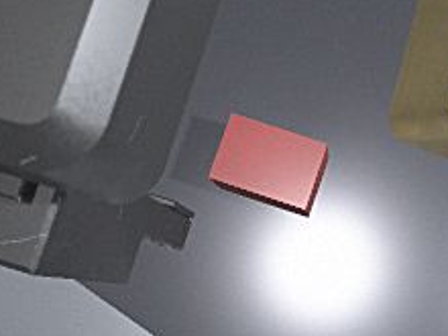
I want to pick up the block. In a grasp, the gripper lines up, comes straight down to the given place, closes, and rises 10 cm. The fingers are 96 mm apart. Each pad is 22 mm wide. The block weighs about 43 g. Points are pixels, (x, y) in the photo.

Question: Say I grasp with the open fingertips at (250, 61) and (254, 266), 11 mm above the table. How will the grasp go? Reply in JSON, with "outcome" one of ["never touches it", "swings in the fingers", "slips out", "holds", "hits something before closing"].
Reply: {"outcome": "holds"}
